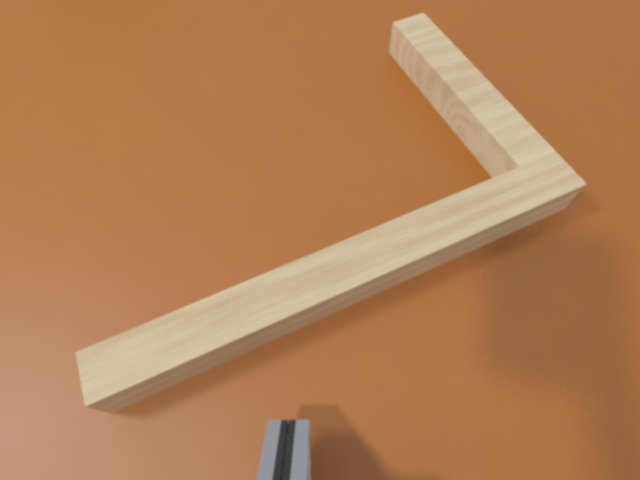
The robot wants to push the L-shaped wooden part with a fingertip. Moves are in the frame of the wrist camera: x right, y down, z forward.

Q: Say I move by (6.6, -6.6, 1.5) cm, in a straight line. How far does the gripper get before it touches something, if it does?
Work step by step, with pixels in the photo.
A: Path of the gripper's tip: (290, 450) to (516, 200)
Height above the table: 1.0 cm to 2.8 cm
Nothing is in the way.
Answer: All the way
